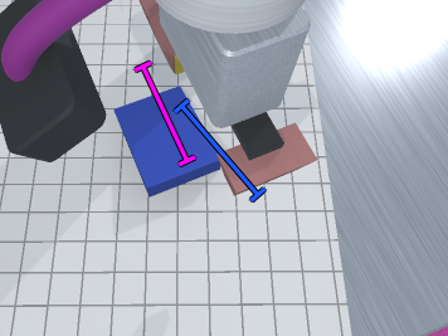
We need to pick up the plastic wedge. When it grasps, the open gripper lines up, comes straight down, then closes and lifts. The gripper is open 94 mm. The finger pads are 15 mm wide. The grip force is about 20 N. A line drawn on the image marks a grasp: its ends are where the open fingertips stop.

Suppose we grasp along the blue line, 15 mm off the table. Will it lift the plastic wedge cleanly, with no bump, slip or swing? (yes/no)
no
